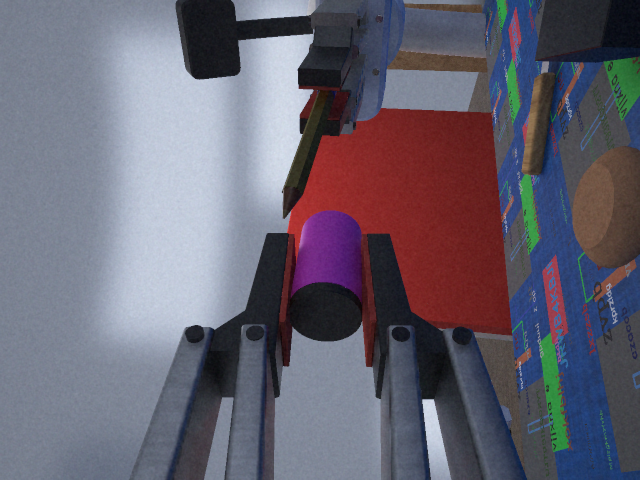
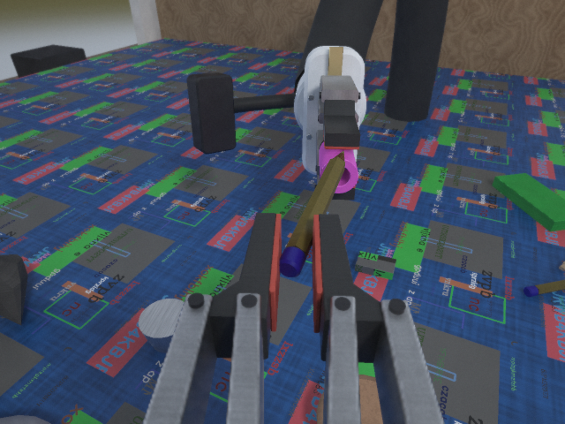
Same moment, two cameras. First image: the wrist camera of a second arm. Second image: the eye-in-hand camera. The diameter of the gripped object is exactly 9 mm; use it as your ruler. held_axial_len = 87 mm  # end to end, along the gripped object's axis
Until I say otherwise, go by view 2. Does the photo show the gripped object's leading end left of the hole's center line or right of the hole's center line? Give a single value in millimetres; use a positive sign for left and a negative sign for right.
-4

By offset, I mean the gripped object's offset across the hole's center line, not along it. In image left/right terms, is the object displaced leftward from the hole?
No

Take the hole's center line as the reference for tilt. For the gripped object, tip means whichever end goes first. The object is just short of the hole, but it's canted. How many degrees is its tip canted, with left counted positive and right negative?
-17.3°

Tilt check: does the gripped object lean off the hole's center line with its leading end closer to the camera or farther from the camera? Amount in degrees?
5.4° closer

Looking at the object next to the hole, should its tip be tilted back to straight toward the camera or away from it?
Its tip should be tilted back away from the camera.

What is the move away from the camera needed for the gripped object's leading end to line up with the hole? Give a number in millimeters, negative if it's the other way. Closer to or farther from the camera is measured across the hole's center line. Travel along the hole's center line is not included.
18
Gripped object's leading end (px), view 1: (283, 218)
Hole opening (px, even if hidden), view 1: (331, 234)
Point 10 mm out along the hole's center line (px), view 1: (332, 219)
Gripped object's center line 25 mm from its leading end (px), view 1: (299, 172)
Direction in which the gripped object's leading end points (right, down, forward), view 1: [-0.21, 0.79, -0.58]
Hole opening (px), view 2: (338, 176)
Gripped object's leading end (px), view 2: (343, 151)
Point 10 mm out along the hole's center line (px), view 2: (339, 184)
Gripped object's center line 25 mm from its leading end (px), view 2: (331, 177)
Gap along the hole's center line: 10 mm
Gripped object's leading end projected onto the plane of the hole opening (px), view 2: (342, 145)
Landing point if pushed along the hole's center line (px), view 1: (280, 233)

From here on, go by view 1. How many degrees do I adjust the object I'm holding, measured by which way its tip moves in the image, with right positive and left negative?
6.1°
